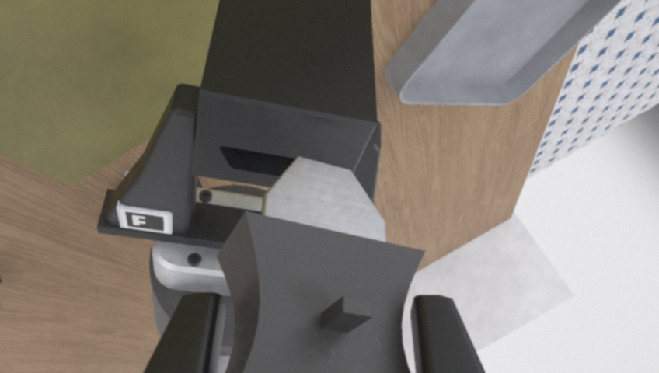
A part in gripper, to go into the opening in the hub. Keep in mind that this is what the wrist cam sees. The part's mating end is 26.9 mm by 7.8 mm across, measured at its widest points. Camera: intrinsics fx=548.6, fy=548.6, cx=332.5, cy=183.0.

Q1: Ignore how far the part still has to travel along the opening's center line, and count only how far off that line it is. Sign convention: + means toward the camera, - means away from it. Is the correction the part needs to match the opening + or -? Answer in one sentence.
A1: The correction is -.
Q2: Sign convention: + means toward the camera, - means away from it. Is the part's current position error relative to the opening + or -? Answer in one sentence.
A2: The error is +.
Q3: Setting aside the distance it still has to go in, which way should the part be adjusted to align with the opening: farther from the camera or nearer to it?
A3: Farther
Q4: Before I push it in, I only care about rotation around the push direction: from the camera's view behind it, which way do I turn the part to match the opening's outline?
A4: Counterclockwise
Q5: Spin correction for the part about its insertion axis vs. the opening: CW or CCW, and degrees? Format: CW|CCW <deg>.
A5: CCW 10
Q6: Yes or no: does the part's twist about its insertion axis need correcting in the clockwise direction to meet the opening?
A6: No
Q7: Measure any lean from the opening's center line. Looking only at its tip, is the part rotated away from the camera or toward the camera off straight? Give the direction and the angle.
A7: Toward the camera, 4°
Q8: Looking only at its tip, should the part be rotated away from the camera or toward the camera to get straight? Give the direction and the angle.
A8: Away from the camera, 4°
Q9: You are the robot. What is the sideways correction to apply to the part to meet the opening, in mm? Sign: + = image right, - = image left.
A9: -10.9 mm
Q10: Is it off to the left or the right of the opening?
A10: right
